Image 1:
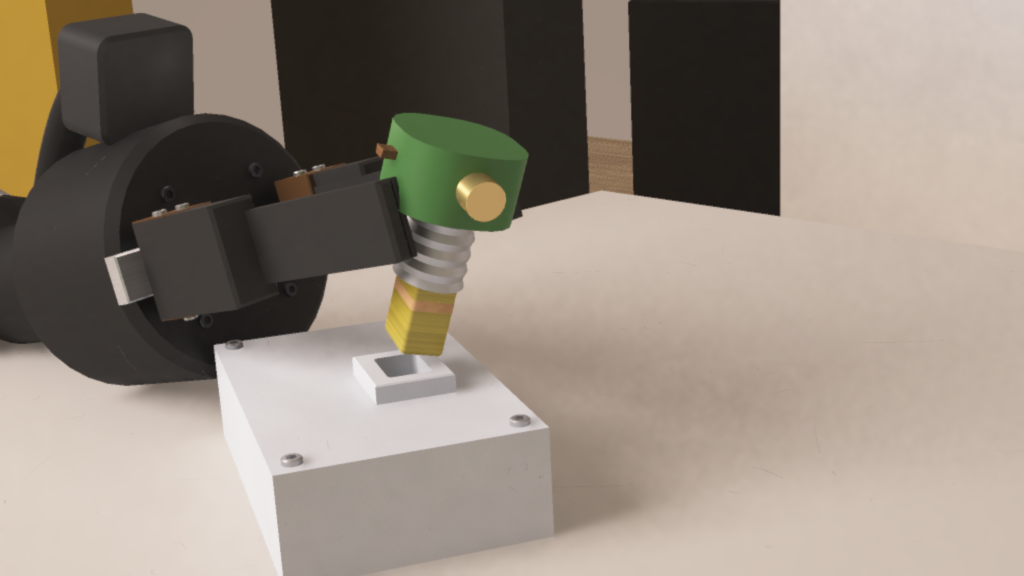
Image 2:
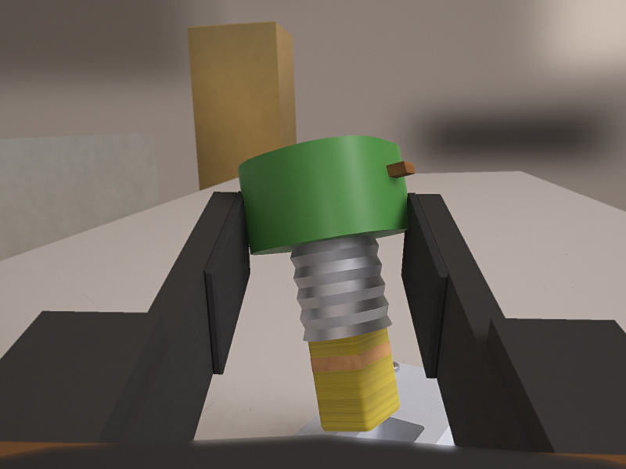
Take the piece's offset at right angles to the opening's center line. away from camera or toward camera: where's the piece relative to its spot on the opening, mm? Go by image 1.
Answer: away from camera, 4 mm

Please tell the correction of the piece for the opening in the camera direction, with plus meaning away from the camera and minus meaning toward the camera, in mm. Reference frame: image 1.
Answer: -4 mm

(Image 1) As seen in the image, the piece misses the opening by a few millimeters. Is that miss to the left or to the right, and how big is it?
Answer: To the right, 3 mm

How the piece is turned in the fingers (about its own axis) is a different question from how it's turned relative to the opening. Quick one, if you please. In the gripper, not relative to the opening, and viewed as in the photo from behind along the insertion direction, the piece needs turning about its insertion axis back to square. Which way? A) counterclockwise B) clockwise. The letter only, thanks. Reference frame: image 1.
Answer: A

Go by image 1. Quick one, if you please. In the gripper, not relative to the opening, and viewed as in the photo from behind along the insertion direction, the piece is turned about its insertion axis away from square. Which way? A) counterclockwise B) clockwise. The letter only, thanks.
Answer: B

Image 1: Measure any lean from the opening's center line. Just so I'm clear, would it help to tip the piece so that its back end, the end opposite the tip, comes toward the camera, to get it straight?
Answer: No

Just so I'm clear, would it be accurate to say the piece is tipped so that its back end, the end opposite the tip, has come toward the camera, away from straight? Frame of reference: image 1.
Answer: Yes

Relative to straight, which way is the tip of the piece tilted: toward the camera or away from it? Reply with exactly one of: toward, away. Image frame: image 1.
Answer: away

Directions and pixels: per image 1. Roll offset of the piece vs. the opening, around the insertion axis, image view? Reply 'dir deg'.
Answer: ccw 3

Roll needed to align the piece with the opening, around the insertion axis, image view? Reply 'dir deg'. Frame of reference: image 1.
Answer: cw 3

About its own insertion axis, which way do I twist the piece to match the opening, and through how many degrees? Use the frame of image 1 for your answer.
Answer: Clockwise, through 3 degrees.

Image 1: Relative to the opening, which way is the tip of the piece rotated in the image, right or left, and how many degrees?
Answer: Left, 16 degrees

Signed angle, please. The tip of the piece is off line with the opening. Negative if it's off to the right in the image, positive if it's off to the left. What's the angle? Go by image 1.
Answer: 16°

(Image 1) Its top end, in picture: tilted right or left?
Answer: right
